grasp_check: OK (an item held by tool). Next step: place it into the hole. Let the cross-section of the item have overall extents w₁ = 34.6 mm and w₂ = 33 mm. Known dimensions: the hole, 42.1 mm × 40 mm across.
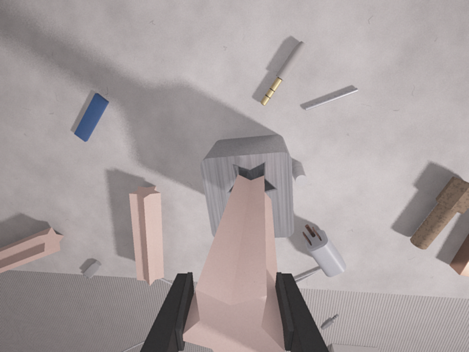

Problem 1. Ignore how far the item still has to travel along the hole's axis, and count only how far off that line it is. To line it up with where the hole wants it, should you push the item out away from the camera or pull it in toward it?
Pull in

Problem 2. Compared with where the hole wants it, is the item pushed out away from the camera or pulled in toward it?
Pushed out

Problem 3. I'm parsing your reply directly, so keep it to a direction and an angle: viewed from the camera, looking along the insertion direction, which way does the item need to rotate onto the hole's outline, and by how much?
counterclockwise 7°

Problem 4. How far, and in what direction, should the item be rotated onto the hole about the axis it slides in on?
7 degrees counterclockwise

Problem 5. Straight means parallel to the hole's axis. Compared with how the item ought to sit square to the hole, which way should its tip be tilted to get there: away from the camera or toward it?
Toward it
